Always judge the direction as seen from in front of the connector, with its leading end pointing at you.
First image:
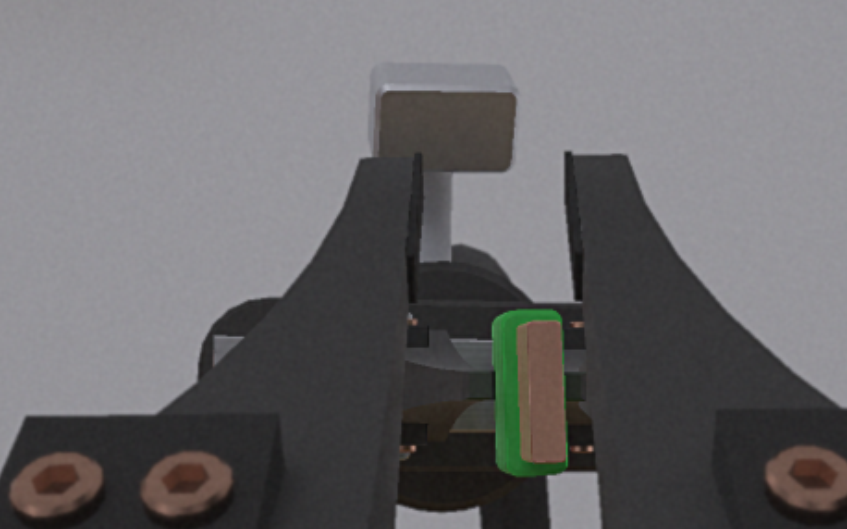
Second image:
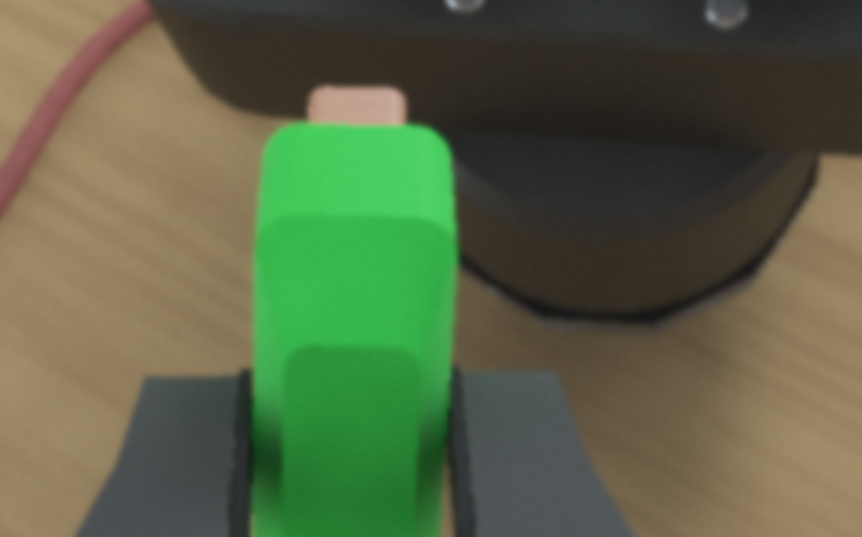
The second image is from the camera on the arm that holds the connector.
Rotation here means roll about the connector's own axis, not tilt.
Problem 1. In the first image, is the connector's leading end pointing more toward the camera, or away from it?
toward

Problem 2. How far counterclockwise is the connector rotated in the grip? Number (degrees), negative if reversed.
2

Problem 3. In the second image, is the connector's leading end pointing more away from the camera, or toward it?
away
